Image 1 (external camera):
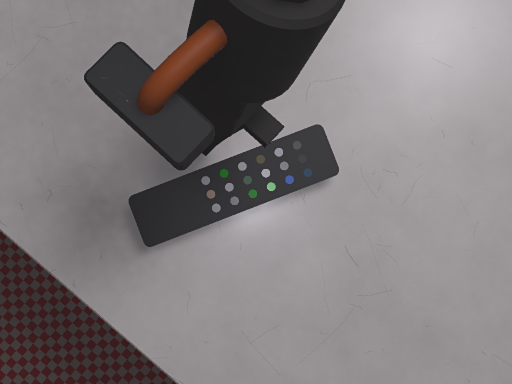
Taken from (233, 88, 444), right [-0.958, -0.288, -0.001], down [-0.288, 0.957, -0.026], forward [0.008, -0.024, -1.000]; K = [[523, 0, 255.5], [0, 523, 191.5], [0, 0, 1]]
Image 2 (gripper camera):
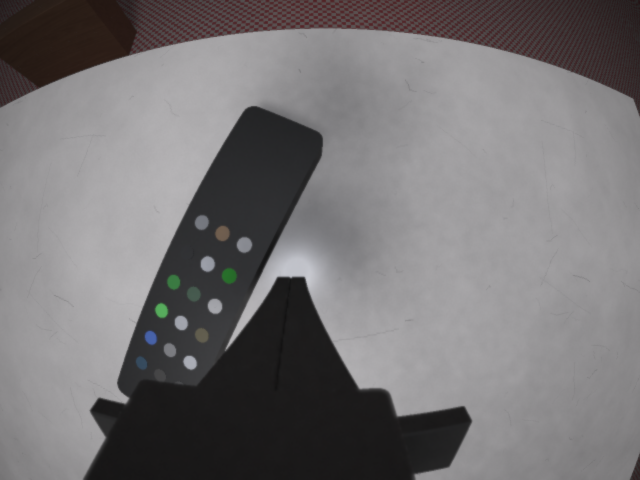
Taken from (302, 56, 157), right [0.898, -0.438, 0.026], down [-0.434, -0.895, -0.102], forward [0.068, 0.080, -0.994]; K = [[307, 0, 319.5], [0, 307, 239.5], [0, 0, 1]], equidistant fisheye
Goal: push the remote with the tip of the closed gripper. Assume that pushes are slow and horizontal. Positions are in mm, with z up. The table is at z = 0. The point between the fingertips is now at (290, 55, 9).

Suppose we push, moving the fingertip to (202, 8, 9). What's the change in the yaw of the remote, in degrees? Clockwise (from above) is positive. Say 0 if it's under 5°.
0

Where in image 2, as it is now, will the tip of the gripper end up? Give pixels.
(188, 425)
